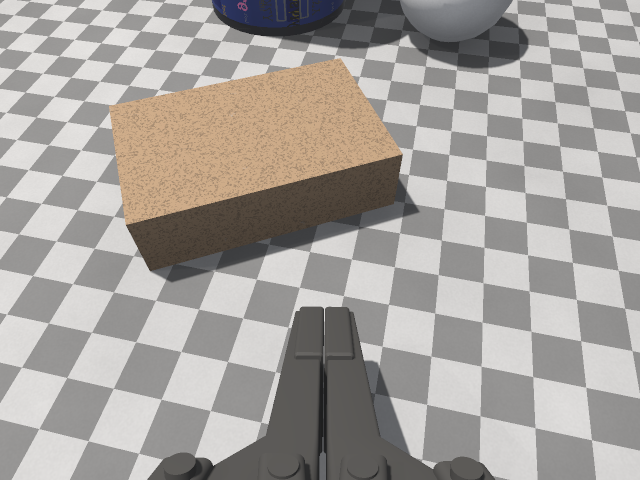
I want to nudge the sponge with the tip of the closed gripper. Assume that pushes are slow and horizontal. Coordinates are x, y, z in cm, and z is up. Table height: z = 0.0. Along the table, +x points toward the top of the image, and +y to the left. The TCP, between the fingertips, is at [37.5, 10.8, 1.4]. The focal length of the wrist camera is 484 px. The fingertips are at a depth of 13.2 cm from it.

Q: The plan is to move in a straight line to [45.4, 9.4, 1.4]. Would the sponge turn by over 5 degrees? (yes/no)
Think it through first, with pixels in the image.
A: The push goes from [324, 350] to [359, 150].
In the image, it goes mostly up.
The center of mass is at [253, 155].
The push's line passes right of the center of mass.
Pushing up, right of the center of mass, turns it counterclockwise.
Answer: yes
